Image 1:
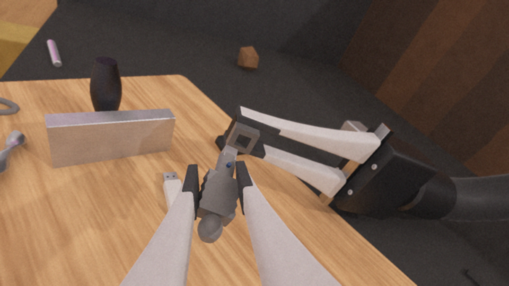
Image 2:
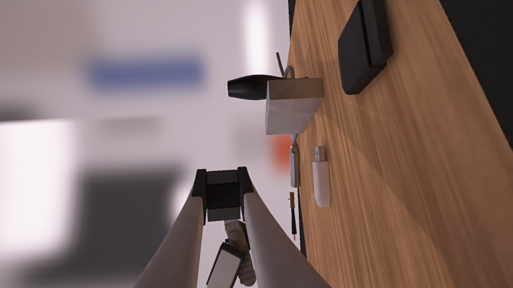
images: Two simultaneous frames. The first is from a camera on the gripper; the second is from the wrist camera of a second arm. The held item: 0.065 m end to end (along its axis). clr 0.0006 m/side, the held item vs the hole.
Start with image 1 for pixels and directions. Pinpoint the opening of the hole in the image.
(242,141)

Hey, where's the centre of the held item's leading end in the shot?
(229,150)

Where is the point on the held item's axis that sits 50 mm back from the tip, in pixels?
(213,213)

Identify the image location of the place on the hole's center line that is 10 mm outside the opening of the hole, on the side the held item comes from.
(243,149)

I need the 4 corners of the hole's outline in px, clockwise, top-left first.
(239,133), (251,138), (246,148), (233,144)

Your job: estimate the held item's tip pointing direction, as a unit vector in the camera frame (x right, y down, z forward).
[0.10, -0.68, 0.73]

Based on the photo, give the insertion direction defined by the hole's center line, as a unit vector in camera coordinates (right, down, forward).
[-0.07, -0.56, 0.83]

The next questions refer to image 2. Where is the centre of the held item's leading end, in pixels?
(230,217)

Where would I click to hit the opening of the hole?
(223,211)

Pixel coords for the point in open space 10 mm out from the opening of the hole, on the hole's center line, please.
(224,224)

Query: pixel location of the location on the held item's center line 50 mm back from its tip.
(245,268)

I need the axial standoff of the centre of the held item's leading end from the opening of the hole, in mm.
11.3 mm

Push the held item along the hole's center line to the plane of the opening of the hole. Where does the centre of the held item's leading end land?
(229,203)

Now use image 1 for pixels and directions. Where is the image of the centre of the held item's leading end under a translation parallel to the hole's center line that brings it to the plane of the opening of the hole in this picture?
(229,141)

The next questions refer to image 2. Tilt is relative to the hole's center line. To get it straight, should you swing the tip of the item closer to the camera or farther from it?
farther

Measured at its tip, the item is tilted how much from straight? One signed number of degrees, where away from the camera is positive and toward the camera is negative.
-5.1°

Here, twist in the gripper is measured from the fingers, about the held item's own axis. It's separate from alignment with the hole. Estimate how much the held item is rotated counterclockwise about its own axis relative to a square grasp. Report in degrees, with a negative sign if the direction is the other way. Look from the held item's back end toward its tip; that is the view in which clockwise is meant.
-25.2

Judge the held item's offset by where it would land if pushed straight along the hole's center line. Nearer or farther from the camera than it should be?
farther

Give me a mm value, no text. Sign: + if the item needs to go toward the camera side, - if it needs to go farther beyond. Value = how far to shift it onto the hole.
8.9

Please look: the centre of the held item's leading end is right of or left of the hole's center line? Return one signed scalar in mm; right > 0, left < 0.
+3.8

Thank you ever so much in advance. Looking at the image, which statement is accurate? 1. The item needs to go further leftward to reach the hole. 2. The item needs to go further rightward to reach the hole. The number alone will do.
1

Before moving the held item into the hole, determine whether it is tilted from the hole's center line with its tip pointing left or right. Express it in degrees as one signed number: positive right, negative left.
-12.0

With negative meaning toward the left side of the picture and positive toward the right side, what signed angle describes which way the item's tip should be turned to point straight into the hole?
+12.0°
